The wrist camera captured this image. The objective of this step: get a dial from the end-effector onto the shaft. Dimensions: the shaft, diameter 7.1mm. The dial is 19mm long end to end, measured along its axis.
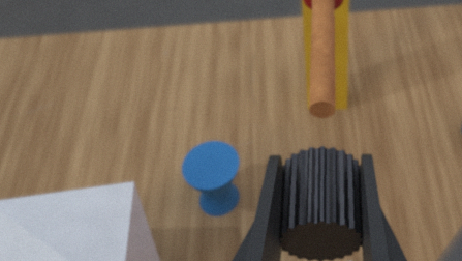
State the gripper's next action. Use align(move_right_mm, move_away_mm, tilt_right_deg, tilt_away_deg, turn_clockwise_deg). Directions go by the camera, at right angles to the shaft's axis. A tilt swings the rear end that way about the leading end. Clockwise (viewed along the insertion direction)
align(0.0, 0.0, 0, 0, 0)
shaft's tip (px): (322, 109)
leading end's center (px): (321, 168)
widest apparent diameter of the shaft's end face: 26 px
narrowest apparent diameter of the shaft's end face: 16 px
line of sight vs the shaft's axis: 51.7°
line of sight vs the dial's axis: 57.1°
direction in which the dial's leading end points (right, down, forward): [-0.02, -0.70, 0.72]
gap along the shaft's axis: 18 mm
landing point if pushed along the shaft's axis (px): (322, 109)
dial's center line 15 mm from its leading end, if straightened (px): (321, 225)
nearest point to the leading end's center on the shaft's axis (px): (321, 168)
